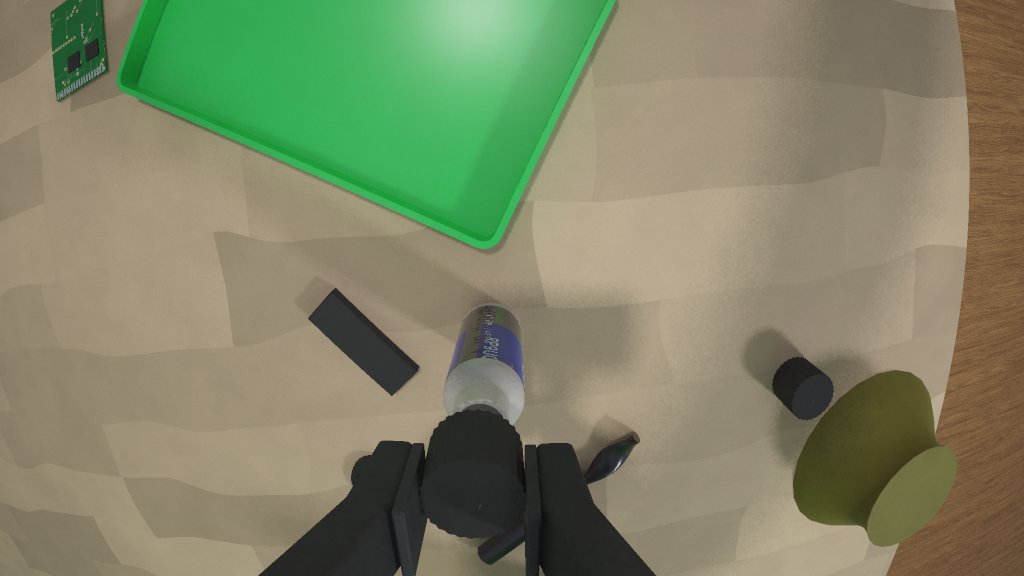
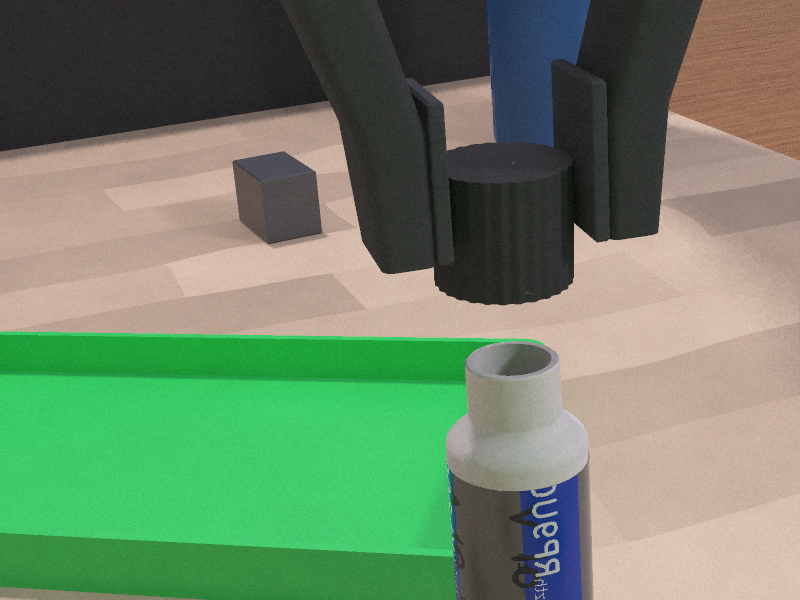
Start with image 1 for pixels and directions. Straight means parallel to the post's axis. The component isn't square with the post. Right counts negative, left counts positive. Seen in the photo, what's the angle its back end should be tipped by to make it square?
2°
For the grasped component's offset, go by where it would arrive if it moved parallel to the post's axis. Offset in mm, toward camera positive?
1.3 mm
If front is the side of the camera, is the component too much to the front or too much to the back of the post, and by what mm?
Too much to the front, 1.3 mm.
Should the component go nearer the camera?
No
